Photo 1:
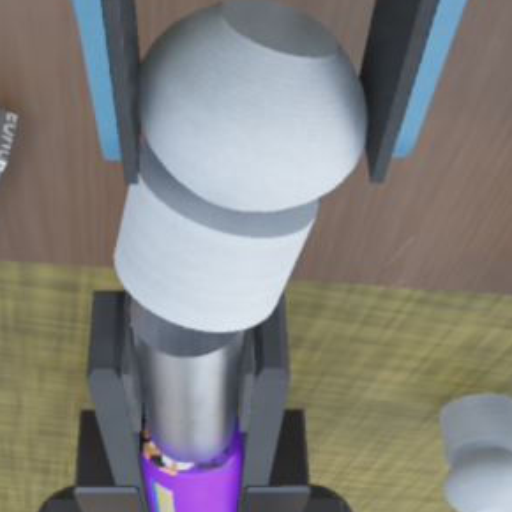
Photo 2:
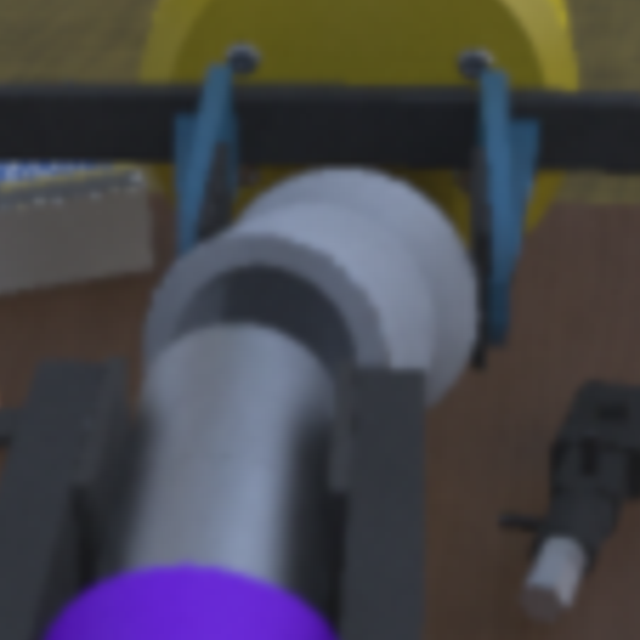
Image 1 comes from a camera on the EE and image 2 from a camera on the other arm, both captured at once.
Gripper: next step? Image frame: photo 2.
Tilt the grasped attachment's rear end 17° left and 11° toward the camera, pivoting on its leading end. Move the grasped attachment 1.8 mm left and 0.8 mm away from the camera. Then guide it straight on.
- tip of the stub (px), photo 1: (187, 308)
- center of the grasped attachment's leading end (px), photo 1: (197, 272)
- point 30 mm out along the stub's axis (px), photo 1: (184, 195)
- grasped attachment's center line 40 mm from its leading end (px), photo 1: (273, 45)
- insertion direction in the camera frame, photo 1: [0.01, 0.47, 0.88]
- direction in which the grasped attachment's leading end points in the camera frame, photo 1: [-0.25, 0.65, 0.72]
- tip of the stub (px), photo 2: (238, 414)
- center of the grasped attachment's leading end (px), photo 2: (263, 360)
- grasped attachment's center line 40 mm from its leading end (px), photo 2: (364, 289)
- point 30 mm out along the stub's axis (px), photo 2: (258, 291)
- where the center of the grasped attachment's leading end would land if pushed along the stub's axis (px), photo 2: (256, 411)
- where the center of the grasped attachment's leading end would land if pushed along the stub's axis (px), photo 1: (197, 310)

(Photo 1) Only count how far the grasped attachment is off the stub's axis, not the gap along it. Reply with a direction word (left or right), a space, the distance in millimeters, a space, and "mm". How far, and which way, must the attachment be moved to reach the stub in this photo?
left 1.9 mm

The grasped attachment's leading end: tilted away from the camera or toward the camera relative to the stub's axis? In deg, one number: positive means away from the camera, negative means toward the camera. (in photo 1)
-14

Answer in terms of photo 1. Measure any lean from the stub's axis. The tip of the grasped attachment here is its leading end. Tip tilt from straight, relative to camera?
14° toward the camera.
